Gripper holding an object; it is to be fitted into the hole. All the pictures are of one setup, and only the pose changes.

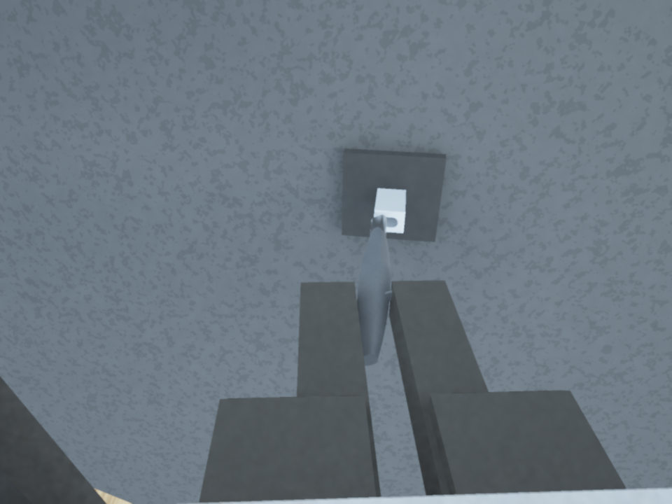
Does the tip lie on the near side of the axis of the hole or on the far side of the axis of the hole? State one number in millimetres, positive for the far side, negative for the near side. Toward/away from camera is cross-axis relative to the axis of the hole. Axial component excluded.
-1.3
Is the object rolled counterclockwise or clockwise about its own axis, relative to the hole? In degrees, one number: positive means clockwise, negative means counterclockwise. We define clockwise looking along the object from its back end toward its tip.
-28

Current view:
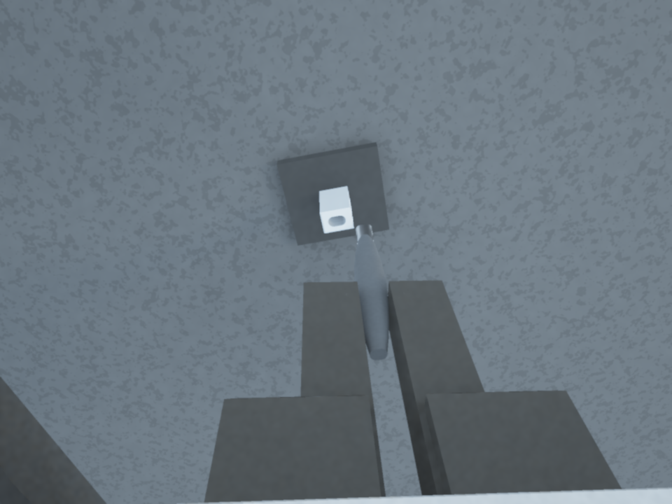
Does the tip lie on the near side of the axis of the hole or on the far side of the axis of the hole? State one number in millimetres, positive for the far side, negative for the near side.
2.7
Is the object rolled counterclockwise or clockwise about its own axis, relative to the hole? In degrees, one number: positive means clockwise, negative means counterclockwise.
1

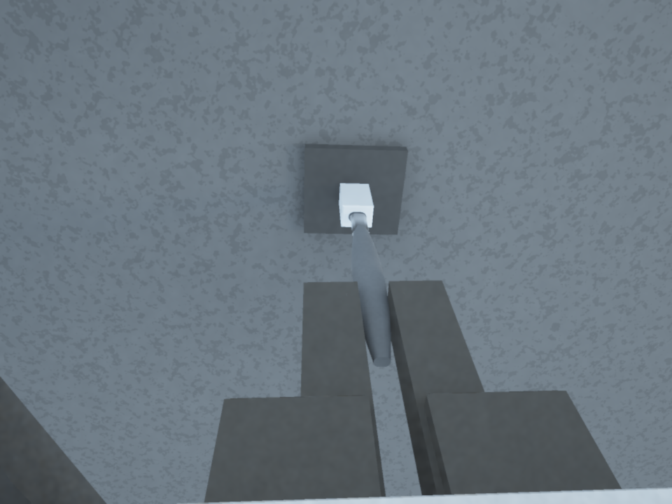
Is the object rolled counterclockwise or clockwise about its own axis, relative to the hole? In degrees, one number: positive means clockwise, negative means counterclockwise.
0

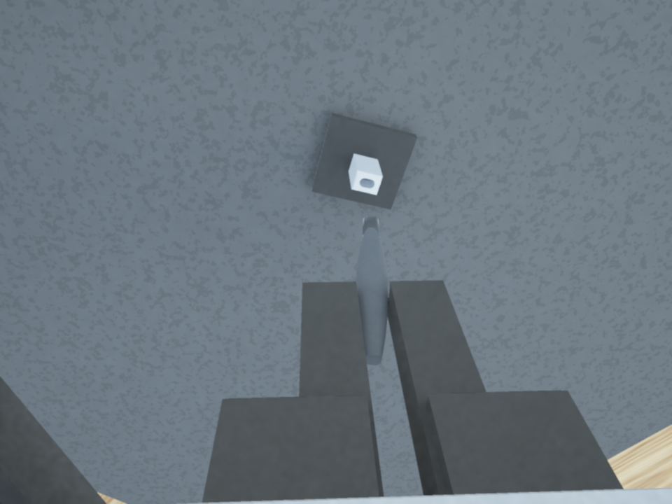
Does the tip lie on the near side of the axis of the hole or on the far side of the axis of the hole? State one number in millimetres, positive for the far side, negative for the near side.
-0.4
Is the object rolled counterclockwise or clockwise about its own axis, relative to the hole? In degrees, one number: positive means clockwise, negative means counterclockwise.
-11

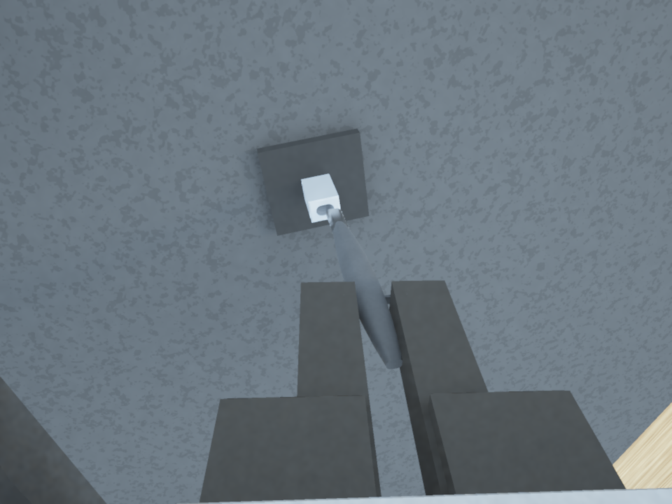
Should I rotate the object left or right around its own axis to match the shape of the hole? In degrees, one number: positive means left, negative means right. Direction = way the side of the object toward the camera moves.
8

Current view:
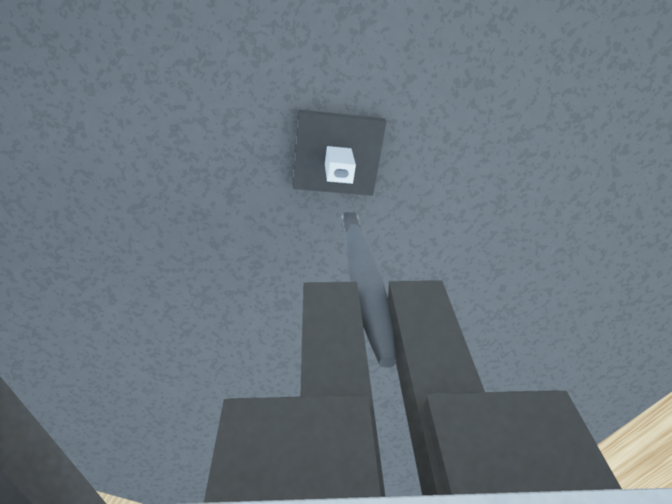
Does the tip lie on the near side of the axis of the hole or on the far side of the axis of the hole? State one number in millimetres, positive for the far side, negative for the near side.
0.0
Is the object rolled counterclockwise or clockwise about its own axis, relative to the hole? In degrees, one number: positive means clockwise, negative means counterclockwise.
1

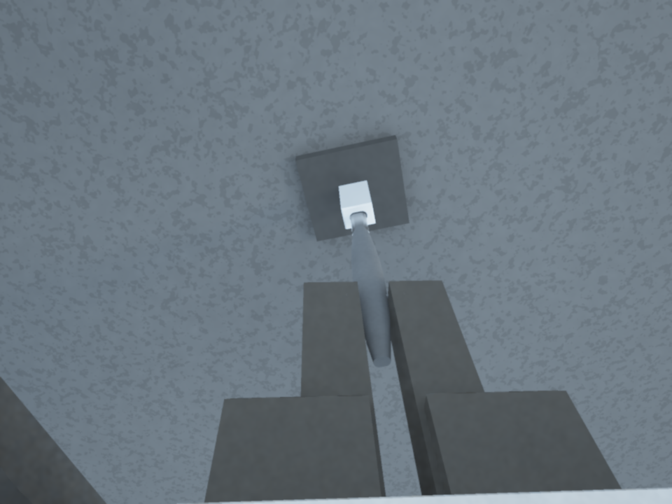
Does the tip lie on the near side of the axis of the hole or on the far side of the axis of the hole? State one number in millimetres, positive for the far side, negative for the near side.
0.0
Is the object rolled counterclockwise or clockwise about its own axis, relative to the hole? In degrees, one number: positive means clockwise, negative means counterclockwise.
0

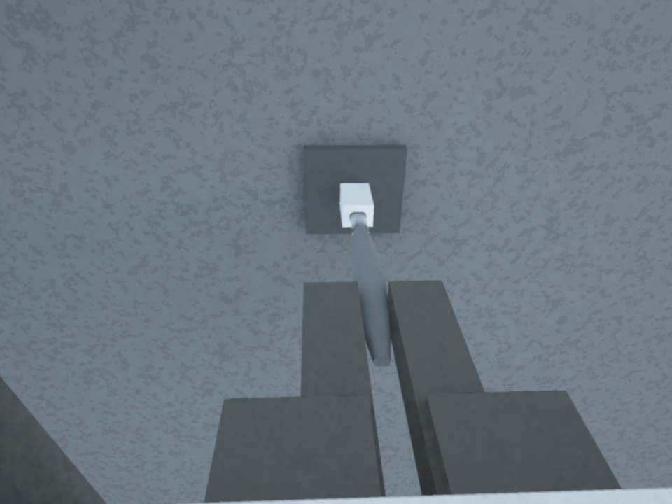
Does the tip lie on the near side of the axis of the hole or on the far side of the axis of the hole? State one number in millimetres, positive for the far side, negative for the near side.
0.0
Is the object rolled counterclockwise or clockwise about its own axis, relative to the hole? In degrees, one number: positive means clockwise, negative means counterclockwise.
0
